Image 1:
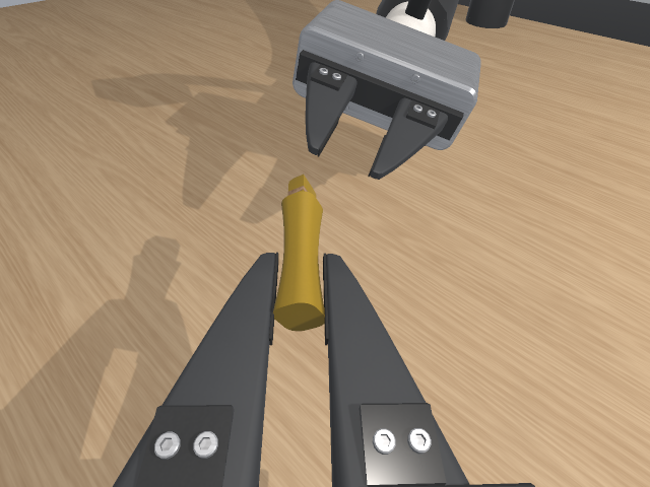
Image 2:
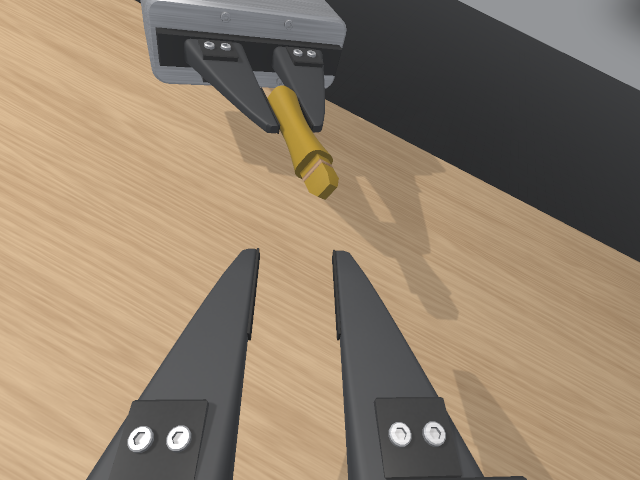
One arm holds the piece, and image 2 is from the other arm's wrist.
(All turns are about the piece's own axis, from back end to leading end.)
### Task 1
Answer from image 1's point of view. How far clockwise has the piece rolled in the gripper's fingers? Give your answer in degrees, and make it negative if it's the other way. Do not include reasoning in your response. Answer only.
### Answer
-29.5
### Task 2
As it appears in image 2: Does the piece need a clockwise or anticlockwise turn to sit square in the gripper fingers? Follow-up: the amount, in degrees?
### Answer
Anticlockwise, 29.5°
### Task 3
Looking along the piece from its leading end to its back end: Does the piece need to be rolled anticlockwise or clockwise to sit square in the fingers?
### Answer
Anticlockwise
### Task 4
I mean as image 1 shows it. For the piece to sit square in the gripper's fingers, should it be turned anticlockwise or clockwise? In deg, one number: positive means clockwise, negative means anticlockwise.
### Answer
29.5
